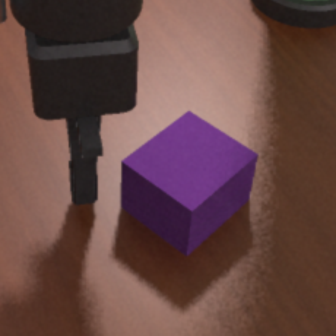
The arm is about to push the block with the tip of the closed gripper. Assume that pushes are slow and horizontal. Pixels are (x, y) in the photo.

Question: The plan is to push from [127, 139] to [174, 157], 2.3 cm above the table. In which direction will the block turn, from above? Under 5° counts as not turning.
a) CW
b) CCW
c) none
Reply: a
